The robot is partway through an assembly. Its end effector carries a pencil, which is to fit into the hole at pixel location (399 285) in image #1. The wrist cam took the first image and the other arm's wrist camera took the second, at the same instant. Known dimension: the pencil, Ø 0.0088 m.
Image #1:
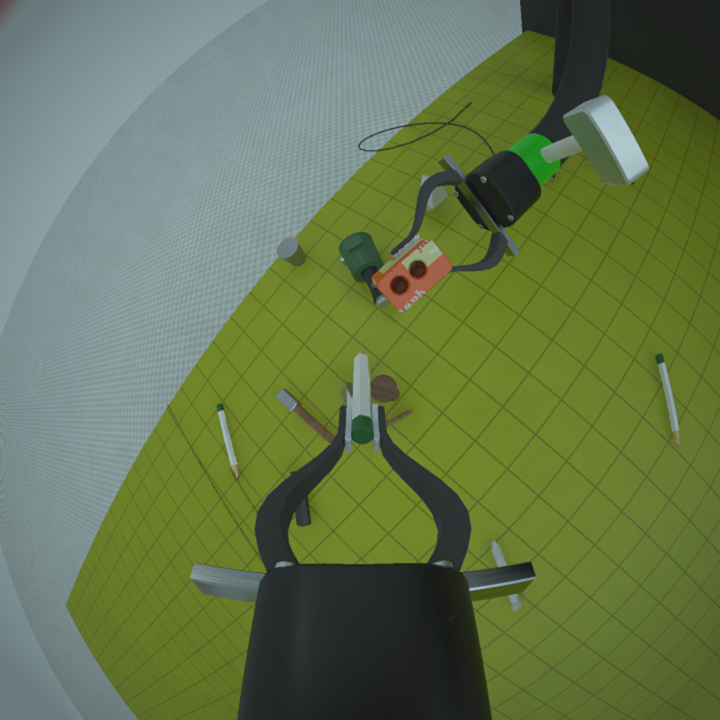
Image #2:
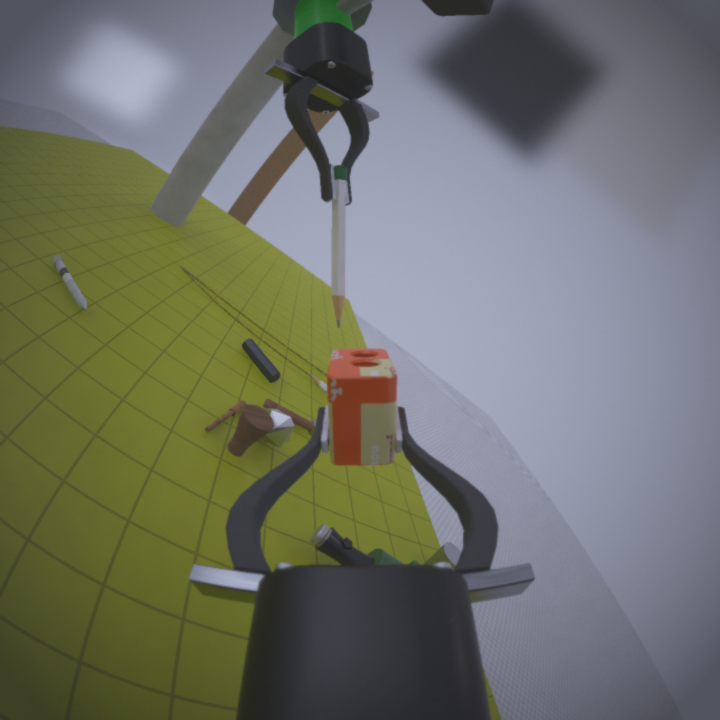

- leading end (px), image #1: (361, 348)
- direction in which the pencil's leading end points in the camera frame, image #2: [0.00, 0.98, 0.18]
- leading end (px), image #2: (338, 328)

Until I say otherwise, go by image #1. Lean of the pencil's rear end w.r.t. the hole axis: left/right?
left
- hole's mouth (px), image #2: (364, 353)

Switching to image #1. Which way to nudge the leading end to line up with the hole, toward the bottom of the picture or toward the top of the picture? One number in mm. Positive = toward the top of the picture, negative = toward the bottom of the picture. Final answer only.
+39

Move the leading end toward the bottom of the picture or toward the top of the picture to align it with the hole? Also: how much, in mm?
39 mm up
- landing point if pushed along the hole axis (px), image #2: (338, 336)

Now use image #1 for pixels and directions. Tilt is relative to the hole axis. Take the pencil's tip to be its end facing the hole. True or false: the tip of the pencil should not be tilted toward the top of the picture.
True

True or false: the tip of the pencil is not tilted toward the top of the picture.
False
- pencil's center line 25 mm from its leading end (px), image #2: (338, 284)
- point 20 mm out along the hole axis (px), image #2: (364, 309)
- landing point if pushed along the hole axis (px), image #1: (361, 346)
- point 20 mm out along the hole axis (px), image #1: (406, 290)
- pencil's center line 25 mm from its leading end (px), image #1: (361, 364)
